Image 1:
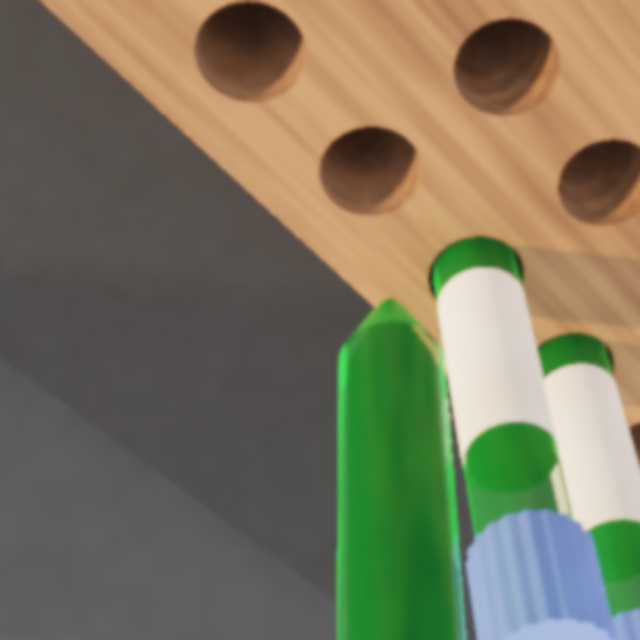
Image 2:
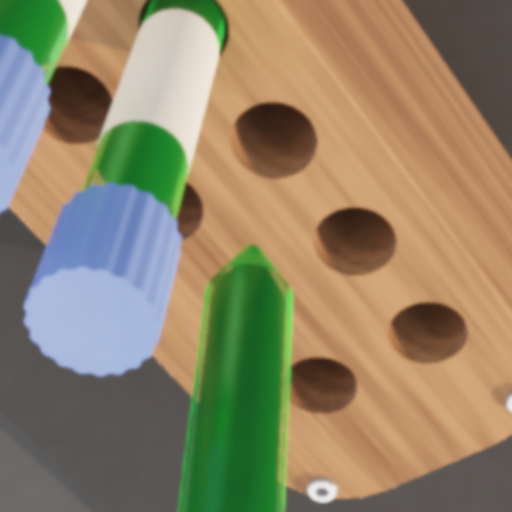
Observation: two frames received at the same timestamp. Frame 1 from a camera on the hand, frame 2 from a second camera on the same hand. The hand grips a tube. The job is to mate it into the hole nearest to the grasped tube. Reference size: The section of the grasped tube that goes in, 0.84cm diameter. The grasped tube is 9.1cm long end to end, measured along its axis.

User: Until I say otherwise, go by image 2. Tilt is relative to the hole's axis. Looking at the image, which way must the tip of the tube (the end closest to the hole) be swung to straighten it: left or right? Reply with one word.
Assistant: right
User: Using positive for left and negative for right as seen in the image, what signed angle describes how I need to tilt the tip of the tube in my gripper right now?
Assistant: -3°
